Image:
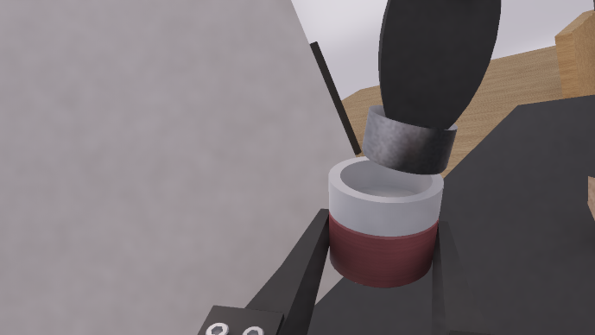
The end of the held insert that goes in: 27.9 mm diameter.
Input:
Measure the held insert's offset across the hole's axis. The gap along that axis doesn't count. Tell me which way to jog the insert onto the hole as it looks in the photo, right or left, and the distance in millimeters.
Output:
Left, 5 millimeters
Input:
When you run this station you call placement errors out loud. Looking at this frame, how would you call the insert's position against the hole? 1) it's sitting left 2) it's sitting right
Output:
2
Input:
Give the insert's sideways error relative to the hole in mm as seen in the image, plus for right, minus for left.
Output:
+5 mm
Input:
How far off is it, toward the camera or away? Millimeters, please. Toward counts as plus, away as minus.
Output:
+4 mm
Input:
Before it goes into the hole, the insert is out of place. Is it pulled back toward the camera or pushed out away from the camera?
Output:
Pulled back
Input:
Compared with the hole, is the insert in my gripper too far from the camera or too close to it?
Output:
It's too close to the camera.
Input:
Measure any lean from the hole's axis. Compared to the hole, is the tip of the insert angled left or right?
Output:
Left.
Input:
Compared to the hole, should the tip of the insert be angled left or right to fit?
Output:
Right.
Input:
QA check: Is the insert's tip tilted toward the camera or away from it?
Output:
The tip is tilted 5.5° toward the camera.
